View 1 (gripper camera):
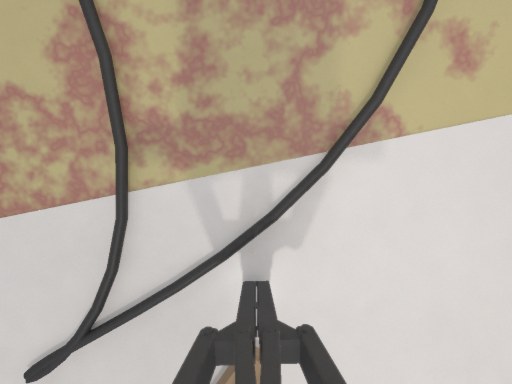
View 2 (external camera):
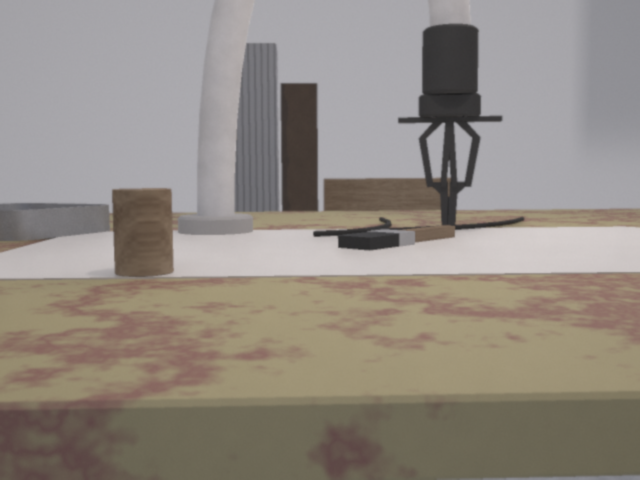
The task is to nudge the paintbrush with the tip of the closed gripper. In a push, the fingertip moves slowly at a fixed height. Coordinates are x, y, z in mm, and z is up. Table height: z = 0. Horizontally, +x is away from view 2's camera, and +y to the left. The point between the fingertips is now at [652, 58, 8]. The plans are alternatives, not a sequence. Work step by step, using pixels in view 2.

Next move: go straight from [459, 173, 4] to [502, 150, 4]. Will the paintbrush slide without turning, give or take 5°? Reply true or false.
Center of mass: [398, 237]
Path: [356, 247] to [378, 243]
Looking along the push, its line passes 3 mm left of the center of mass.
That leaves almost no lever to turn it.
Answer: true

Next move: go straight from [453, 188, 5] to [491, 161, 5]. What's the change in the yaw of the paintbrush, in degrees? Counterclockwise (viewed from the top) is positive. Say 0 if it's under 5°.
Center of mass: [398, 237]
Path: [340, 248] to [368, 243]
The line of the push goes through the center of mass.
That leaves almost no lever to turn it.
Answer: 0
